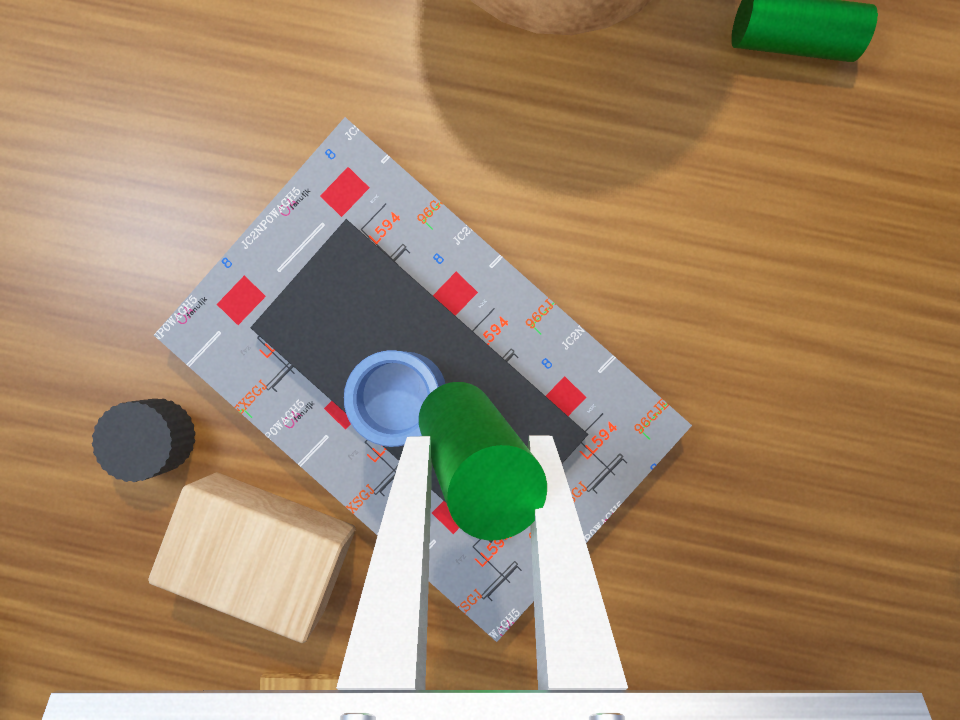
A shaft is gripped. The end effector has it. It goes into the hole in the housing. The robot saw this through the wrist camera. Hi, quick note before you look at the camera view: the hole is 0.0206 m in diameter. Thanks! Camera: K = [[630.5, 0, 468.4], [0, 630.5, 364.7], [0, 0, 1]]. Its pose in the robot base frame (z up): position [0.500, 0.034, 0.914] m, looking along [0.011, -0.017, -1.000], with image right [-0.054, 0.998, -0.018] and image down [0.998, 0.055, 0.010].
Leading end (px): (456, 418)
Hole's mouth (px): (391, 398)
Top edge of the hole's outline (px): (391, 362)
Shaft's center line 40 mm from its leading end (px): (494, 487)
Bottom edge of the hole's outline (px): (391, 434)
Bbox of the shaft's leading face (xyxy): [418, 381, 492, 454]
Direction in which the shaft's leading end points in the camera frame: [-0.20, -0.24, 0.95]
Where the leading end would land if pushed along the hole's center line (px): (459, 409)
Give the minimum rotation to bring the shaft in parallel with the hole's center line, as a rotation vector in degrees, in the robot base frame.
[13, -13, 0]
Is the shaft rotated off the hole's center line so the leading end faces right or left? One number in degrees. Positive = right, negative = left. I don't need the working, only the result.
-12
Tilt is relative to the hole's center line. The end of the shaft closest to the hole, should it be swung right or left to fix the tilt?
It should be swung right.
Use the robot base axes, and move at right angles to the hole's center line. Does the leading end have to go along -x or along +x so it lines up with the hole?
-x
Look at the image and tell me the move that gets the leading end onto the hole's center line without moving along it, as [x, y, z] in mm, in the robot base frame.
[-2.1, -19.6, 0.0]
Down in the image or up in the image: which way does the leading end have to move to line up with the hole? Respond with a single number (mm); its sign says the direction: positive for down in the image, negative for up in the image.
-3.2
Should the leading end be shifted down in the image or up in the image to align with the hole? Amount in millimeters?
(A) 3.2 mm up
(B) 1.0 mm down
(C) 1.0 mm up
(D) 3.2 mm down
A
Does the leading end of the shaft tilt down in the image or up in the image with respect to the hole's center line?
Up
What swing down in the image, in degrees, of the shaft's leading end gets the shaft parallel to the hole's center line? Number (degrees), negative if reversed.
13
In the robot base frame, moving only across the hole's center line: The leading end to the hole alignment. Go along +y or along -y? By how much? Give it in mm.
-y, 19.6 mm
